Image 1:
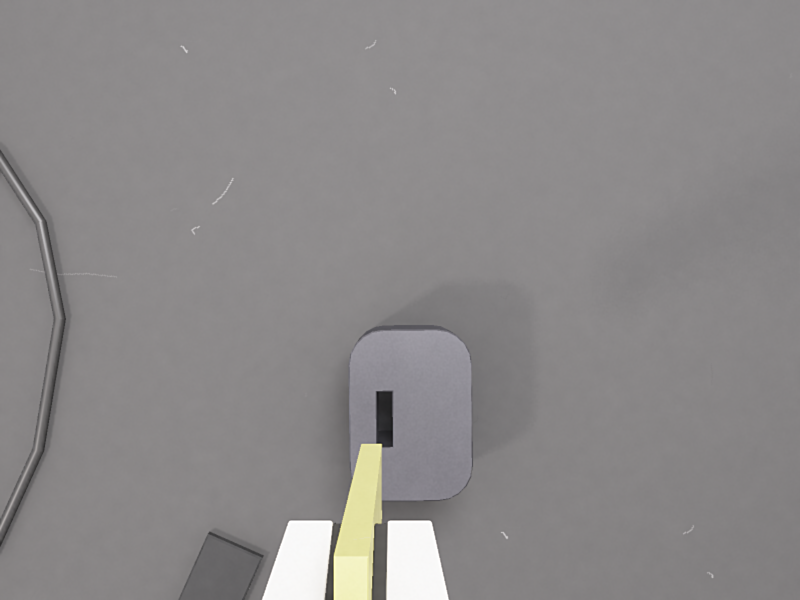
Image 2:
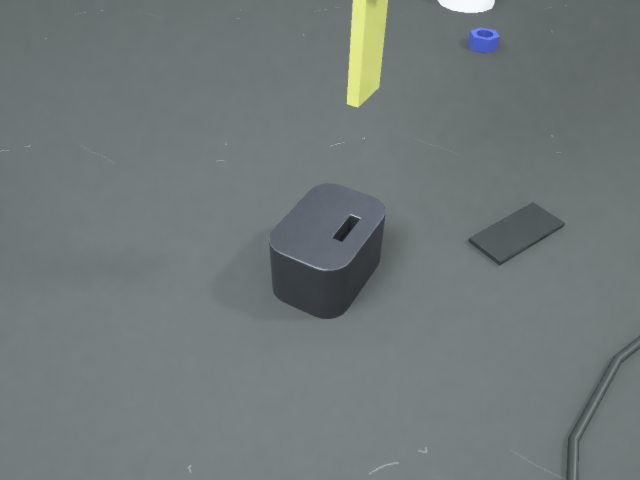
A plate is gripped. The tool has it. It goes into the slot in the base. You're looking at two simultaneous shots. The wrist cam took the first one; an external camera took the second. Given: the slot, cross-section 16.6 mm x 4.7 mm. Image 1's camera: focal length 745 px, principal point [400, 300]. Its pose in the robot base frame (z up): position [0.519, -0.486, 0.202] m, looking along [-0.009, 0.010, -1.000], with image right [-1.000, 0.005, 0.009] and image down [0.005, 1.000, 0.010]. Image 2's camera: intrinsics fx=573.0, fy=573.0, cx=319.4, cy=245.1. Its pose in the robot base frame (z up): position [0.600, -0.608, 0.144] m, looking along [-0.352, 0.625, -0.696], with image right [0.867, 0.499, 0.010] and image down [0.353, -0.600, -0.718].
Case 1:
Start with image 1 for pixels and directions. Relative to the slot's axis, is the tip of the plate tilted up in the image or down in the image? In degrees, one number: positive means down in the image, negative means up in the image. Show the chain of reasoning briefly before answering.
Tip at [371, 481]
50 mm back along its center line: [358, 569]
If it were straight, that would be at [361, 567]
The difference has a component of 2.2 px down in the image
At about 6.74 px/mm, that's 2.2 / 6.74 = 0.3 mm
Its tail end leans asin(0.3 / 50) = 0° that way
Final answer: 0
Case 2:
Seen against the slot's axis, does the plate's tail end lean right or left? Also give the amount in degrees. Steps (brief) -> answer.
Tip at [371, 481]
50 mm back along its center line: [358, 569]
If it were straight, that would be at [361, 567]
The difference has a component of 3.1 px left
At about 6.76 px/mm, that's 3.1 / 6.76 = 0.5 mm
Its tail end leans asin(0.5 / 50) = 1° that way, so its tip points right
Final answer: Left, 1 degree
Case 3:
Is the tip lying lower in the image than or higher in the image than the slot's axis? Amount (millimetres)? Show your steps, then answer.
Tip at [371, 481], slot at [384, 419]
Gap along the axis ≈ 60.4 mm
Pushed straight in, it lands at [377, 429]
Its miss has a component of 10.1 px down in the image
Scale that way ≈ 3.37 px/mm
Offset = 10.1 / 3.37 = 3.0 mm
Final answer: Lower, 3.0 mm
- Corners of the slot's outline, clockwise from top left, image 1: [376, 391], [392, 391], [393, 447], [377, 447]
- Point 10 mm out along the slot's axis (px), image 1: [384, 425]
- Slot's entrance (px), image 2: [346, 227]
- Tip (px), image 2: [363, 96]
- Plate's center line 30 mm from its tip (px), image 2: [370, 9]
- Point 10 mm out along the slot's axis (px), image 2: [347, 209]
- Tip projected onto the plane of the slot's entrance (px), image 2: [354, 225]
